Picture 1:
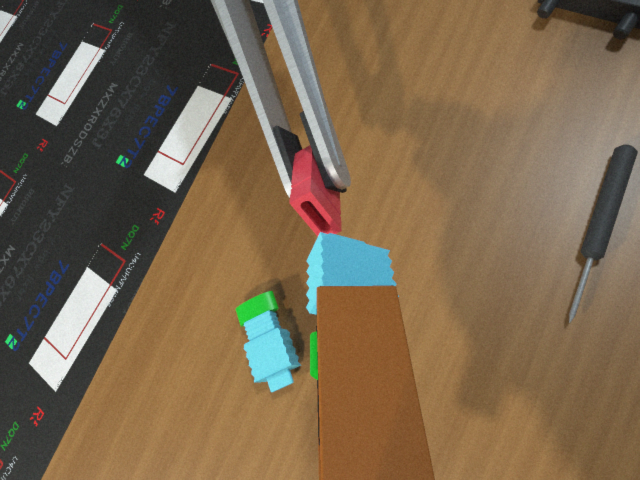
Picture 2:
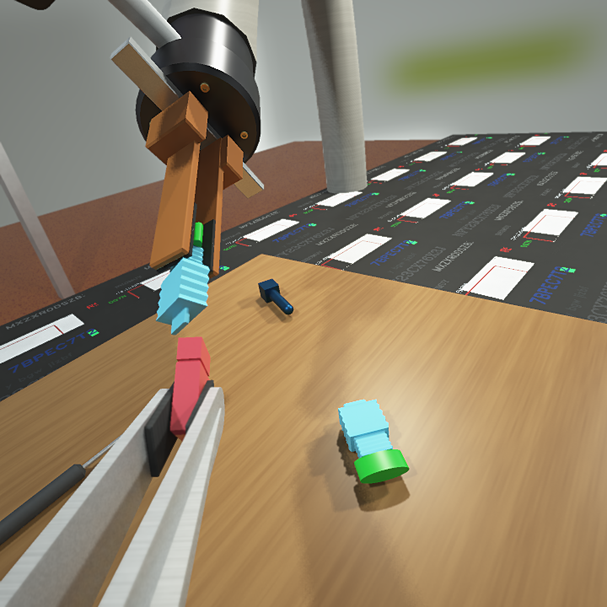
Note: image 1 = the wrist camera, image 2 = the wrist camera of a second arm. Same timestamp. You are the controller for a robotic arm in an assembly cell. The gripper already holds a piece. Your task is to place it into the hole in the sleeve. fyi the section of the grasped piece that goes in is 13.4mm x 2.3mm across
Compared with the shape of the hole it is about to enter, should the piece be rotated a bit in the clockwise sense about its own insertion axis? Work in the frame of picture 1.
Yes
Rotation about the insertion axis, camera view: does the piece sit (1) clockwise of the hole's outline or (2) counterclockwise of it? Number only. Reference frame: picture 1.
2
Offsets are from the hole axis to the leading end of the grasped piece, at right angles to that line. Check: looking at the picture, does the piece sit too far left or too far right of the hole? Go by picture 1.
Too far right
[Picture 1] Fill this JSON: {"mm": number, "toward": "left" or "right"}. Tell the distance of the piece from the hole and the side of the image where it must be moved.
{"mm": 9.7, "toward": "left"}
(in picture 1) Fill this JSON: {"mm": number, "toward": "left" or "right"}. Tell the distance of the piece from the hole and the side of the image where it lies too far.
{"mm": 9.7, "toward": "right"}
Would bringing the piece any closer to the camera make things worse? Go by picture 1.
No
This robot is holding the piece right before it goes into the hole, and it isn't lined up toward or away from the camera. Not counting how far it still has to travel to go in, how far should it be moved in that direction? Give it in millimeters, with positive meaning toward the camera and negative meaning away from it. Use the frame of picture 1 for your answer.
+0.6 mm
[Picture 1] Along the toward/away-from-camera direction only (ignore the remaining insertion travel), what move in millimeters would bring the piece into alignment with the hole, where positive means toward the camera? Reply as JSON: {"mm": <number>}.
{"mm": 0.6}
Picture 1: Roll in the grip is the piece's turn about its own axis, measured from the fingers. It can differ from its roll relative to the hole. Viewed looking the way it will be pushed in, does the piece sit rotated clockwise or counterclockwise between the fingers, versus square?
clockwise
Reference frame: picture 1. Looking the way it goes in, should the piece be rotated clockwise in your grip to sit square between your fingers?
No
